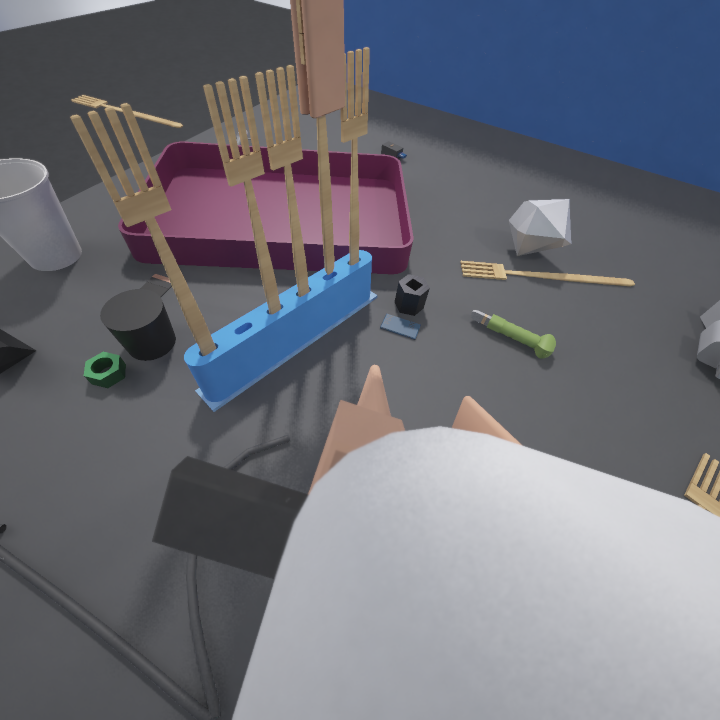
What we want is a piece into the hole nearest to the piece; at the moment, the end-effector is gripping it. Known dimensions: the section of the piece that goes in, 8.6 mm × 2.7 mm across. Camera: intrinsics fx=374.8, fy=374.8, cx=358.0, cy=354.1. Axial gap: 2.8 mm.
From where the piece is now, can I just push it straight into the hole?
No. Roll the piece 4.6° clockwise, as seen from its tail end. Then slide it straight in.

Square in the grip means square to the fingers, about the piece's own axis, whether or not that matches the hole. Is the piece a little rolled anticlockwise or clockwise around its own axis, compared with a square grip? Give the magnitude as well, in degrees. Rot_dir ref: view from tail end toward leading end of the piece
Can't tell exactly from this view: somewhere between 15.0° clockwise and 16.0° anticlockwise. A closer look or another angle would help.
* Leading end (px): x=330, y=272
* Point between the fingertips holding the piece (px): x=323, y=110
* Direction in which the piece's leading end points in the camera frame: [-0.01, 0.64, 0.76]
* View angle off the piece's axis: 52.5°
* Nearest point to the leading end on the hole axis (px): x=329, y=272
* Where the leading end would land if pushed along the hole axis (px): x=330, y=276
